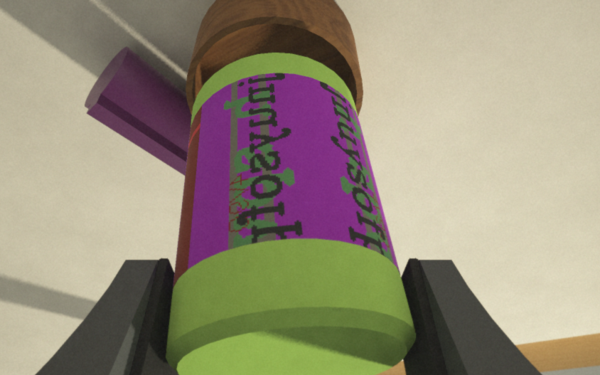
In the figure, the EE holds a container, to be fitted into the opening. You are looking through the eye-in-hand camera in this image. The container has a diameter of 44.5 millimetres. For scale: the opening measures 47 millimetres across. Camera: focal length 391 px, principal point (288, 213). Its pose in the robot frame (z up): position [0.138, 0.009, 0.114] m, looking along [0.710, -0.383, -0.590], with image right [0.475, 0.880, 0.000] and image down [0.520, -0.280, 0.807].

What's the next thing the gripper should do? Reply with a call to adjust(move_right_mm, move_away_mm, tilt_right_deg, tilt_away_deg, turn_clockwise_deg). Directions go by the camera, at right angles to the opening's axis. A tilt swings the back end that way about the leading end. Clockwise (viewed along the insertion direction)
adjust(0.0, -0.2, -4, 0, 0)
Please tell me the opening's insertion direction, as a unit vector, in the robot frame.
[0.00, 0.00, -1.00]
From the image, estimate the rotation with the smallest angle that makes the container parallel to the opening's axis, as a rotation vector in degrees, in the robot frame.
[4, -2, 0]
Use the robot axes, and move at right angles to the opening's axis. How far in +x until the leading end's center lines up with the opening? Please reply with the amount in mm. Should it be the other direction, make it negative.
-0.2
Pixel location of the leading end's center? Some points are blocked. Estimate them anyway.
(274, 122)
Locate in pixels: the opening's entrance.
(274, 103)
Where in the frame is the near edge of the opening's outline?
(277, 23)
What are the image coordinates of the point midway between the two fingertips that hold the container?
(288, 279)
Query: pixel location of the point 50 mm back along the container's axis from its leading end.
(287, 287)
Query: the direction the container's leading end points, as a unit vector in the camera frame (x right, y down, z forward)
[-0.07, -0.81, 0.59]
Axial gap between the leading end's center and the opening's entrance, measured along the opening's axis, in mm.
7.9 mm
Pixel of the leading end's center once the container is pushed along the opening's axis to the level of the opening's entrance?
(274, 104)
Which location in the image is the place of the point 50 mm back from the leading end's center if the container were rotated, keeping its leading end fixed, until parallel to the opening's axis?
(269, 288)
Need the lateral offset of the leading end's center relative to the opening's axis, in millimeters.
0.2 mm
